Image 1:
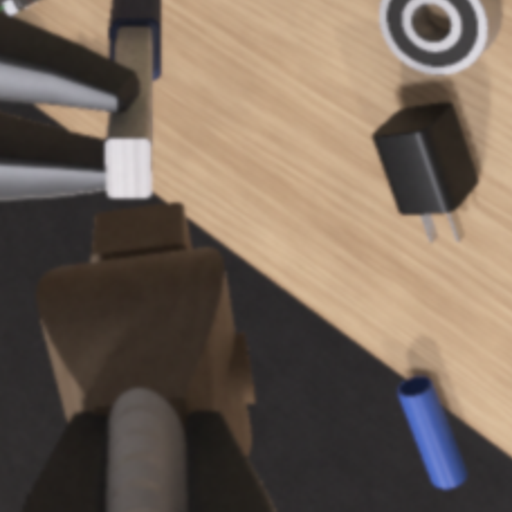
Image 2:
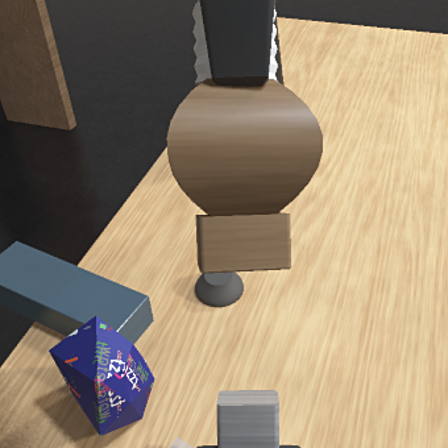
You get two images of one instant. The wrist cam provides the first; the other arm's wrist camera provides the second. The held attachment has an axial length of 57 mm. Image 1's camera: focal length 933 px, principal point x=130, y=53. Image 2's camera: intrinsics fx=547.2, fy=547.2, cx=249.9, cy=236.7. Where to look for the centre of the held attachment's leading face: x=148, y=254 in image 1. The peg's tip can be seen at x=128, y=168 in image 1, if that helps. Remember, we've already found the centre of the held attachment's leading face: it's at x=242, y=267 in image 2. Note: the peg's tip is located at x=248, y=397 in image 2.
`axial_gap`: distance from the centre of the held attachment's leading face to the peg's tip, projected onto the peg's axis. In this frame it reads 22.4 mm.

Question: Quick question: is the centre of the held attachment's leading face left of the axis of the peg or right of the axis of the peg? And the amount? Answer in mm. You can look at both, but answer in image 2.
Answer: Left, 1 mm

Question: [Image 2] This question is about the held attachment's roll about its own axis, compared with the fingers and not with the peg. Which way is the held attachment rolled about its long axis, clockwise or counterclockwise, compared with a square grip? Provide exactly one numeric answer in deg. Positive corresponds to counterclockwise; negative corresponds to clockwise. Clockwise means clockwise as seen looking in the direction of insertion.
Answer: 8

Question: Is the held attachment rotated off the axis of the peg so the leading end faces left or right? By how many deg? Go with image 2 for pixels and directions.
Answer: Right, 1°

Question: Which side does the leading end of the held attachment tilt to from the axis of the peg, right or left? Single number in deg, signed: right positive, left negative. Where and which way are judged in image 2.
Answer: 1

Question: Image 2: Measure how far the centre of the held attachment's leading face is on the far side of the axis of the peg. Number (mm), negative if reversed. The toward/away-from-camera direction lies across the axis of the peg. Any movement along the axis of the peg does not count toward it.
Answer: 3

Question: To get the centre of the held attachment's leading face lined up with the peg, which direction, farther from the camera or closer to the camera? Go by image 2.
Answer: Closer

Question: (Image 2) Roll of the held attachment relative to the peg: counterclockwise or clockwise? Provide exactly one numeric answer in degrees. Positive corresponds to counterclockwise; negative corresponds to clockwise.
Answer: 8

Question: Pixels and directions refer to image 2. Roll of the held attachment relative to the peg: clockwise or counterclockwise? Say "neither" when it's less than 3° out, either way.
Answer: Counterclockwise

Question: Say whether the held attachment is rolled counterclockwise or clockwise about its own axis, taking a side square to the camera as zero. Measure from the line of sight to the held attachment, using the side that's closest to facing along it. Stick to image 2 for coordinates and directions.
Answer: Counterclockwise

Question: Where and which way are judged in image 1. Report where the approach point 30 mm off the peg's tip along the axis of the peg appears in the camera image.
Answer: x=121, y=297

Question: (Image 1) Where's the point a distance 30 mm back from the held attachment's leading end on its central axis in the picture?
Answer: x=147, y=429

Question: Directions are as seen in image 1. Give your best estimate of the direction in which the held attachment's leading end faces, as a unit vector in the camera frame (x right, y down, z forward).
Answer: [0.02, -0.41, 0.91]

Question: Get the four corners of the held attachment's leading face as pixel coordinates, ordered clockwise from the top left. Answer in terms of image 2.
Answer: x=197, y=265, x=279, y=261, x=292, y=269, x=200, y=273

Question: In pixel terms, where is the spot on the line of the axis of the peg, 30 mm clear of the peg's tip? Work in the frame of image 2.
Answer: x=246, y=225

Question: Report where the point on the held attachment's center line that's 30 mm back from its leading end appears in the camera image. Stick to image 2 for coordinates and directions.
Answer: x=237, y=94

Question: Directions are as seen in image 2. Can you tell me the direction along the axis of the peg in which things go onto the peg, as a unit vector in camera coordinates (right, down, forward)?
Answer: [0.01, 1.00, 0.09]

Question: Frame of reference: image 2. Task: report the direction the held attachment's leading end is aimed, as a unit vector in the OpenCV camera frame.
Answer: [0.03, 1.00, 0.08]

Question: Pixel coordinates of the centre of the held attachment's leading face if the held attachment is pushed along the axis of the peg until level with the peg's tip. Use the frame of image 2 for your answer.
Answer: x=243, y=390

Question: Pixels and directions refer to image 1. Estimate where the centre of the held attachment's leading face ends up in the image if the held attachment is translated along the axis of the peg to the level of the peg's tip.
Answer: x=149, y=164
